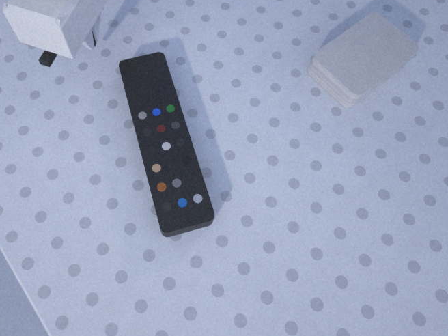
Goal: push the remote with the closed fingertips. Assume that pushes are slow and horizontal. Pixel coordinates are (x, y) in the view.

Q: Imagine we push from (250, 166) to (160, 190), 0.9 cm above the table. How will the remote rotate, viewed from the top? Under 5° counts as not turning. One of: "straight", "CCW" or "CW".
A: CW
